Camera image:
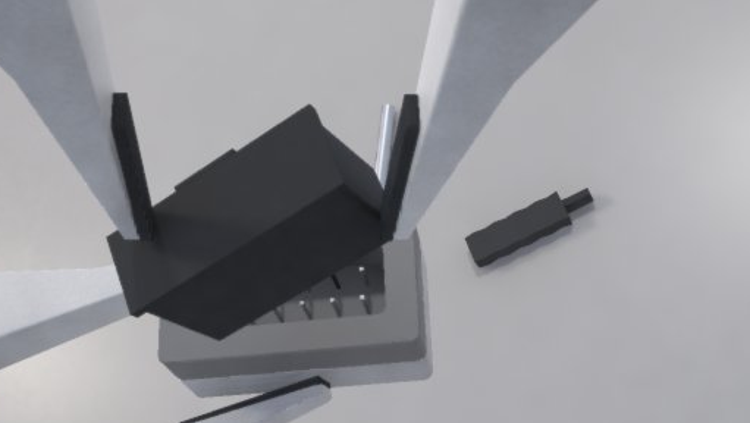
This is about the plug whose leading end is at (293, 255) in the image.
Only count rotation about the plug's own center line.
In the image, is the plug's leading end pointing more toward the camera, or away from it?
away

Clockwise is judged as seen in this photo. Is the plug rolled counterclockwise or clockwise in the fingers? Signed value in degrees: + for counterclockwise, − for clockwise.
21
